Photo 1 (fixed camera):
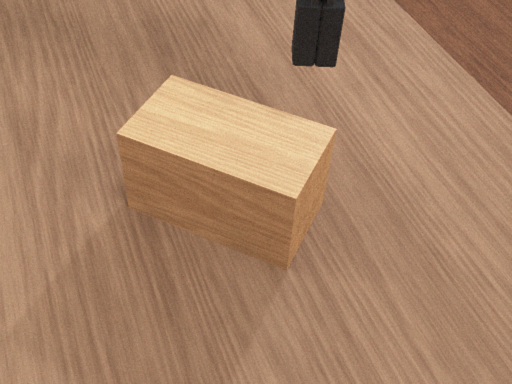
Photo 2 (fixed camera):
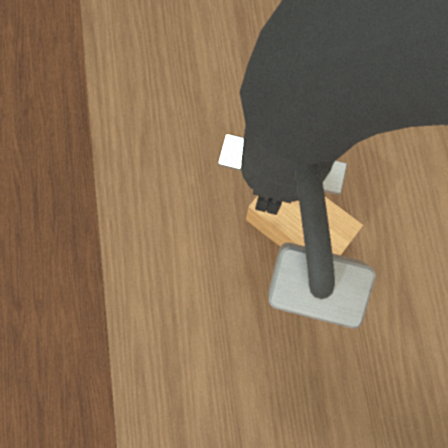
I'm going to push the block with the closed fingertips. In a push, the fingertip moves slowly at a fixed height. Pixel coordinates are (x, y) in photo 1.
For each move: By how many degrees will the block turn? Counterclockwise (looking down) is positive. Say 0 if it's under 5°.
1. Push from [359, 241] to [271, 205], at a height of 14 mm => 0
